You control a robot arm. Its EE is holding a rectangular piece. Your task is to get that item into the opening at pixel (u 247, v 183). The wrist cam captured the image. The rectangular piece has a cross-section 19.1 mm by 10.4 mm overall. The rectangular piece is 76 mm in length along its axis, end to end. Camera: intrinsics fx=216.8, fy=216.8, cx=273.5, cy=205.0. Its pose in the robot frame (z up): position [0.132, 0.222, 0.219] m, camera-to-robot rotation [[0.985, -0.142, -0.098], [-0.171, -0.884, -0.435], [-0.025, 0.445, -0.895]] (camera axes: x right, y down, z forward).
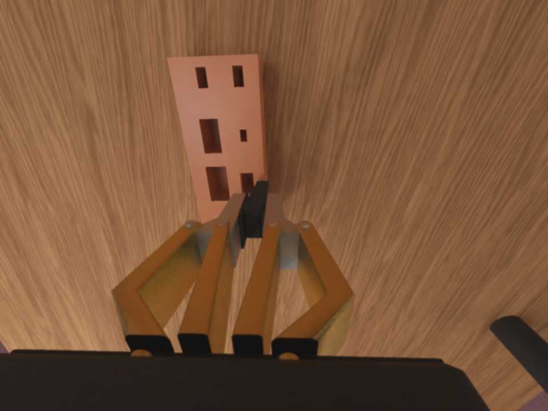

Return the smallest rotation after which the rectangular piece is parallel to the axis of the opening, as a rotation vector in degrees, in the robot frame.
[9, -1, 0]
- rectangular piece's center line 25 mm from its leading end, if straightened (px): (261, 203)

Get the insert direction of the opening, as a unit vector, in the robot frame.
[0.00, 0.00, -1.00]
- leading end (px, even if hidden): (263, 191)

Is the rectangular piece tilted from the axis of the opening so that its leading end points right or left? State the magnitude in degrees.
3° right

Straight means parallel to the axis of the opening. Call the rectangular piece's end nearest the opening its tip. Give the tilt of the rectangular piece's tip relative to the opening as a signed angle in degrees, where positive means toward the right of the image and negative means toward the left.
+3°

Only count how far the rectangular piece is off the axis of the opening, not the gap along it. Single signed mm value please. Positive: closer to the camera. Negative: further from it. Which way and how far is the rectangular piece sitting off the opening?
-2.2

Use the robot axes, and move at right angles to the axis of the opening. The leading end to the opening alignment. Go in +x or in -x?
-x
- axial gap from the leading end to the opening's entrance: 1.4 mm

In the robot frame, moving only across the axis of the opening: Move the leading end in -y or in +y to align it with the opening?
+y
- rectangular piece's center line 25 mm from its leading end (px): (260, 198)
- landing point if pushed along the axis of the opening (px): (263, 190)
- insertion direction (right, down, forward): [0.02, -0.45, 0.89]
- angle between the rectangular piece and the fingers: 9°
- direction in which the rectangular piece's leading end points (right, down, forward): [0.03, -0.30, 0.95]

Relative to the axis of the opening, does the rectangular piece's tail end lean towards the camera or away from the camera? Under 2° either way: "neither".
towards

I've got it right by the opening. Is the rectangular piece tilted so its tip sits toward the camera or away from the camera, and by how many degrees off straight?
Tip away from the camera, 8°

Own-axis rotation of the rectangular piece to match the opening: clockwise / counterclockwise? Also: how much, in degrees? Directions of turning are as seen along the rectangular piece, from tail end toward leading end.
1° counterclockwise

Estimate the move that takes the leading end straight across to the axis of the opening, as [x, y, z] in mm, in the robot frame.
[-12.6, 8.6, 0.0]
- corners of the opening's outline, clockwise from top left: (240, 173), (252, 173), (254, 193), (242, 193)
